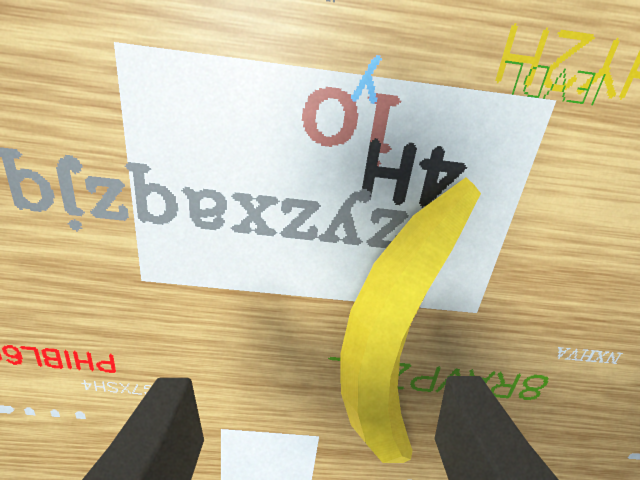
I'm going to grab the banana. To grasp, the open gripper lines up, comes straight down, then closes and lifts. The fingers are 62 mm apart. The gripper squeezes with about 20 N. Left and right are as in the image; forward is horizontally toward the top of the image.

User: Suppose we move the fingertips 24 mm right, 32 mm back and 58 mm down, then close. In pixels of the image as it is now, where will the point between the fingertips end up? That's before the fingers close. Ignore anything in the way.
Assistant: (372, 347)

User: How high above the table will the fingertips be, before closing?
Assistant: 5 mm

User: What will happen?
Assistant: It's held firmly, and lifts cleanly.
